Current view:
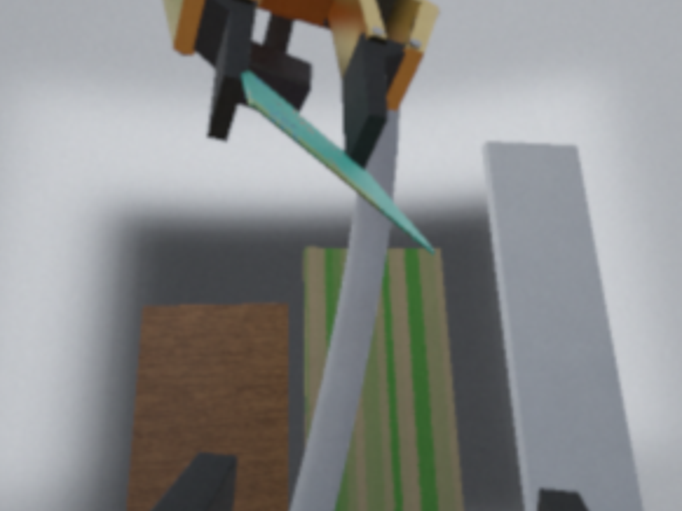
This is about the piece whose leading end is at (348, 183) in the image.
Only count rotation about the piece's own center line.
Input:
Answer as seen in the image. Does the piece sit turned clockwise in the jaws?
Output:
yes
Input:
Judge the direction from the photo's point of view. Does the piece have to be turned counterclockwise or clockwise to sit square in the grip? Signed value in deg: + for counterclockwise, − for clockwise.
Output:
25.4
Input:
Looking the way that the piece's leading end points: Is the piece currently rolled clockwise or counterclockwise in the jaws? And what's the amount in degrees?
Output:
counterclockwise, 25.4 degrees
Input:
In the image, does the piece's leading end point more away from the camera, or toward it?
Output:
toward
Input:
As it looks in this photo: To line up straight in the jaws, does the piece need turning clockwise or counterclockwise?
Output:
counterclockwise
